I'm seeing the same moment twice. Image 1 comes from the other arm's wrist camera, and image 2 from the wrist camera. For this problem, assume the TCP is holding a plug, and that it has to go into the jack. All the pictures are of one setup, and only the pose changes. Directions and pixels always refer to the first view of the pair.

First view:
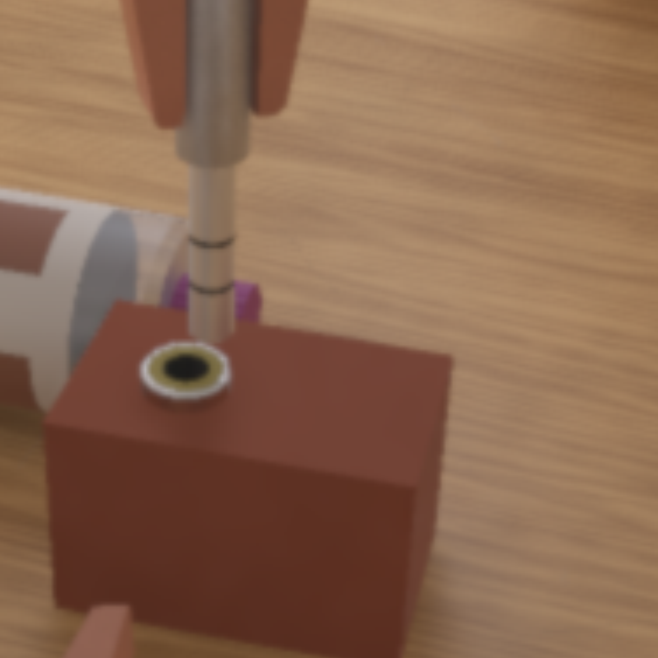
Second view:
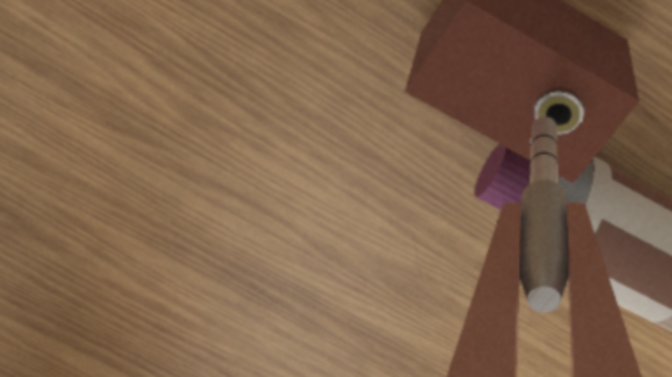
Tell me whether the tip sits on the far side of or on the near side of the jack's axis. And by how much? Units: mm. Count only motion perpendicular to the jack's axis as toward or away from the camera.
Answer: Far side, 1.4 mm
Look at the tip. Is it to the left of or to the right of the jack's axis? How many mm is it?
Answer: Right, 3.5 mm
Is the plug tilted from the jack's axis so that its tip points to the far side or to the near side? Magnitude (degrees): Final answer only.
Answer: 0.0°
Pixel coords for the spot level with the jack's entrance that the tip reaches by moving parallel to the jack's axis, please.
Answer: (211, 361)
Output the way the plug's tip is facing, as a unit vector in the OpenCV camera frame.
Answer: [-0.08, 0.84, 0.54]

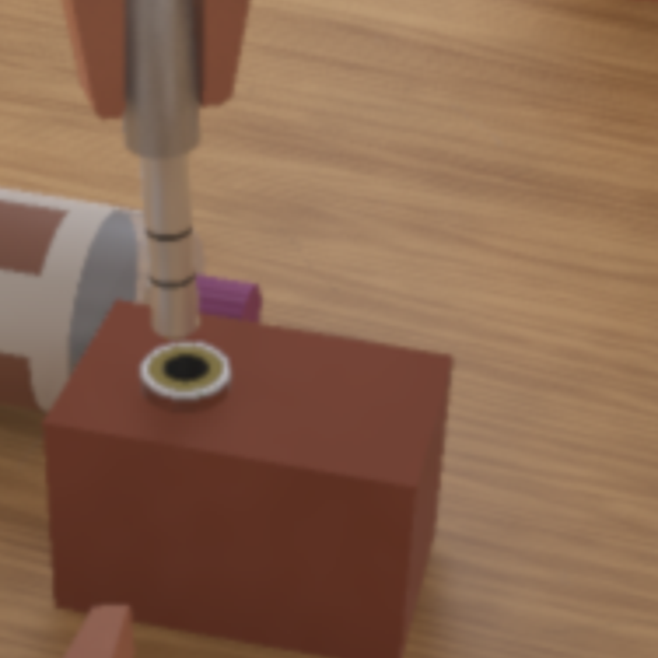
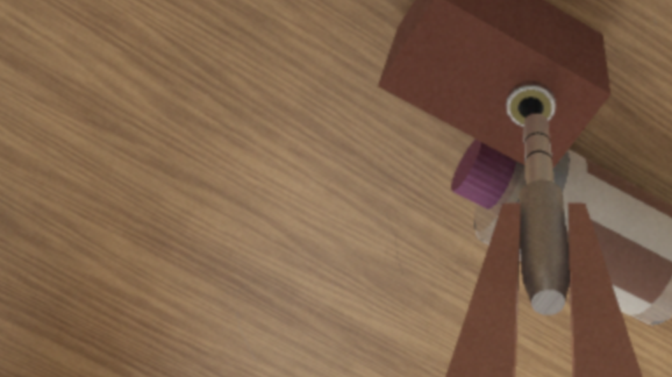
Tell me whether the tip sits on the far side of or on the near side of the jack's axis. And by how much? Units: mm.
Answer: Near side, 0.3 mm
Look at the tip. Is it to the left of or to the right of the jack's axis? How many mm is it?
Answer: Left, 1.3 mm
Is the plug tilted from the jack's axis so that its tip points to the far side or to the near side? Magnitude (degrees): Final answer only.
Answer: Near side, 0.8°
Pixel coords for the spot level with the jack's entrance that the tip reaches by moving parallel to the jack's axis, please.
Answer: (176, 369)
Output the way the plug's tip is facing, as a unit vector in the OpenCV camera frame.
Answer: [-0.03, 0.84, 0.54]
